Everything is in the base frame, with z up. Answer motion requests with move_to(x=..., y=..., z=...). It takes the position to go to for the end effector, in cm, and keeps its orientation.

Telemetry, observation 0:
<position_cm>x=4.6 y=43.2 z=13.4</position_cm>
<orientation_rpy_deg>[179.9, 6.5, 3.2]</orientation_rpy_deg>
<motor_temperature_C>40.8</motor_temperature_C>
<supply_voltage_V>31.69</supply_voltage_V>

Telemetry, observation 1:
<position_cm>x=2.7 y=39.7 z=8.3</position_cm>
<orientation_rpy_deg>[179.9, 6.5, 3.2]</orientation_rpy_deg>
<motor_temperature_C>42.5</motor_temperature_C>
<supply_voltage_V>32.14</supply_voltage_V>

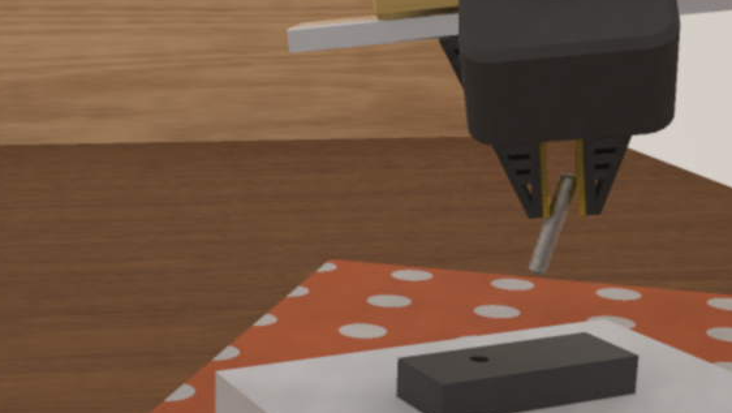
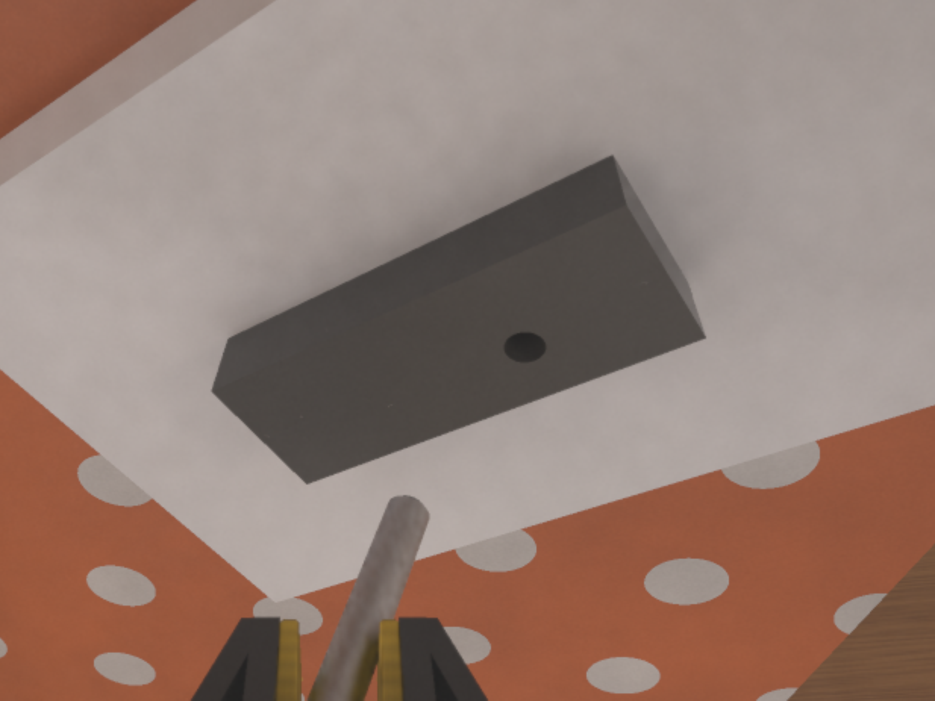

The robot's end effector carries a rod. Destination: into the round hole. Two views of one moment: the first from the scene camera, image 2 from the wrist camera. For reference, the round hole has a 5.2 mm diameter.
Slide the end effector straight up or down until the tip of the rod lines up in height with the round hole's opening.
move_to(x=2.7, y=39.7, z=5.9)
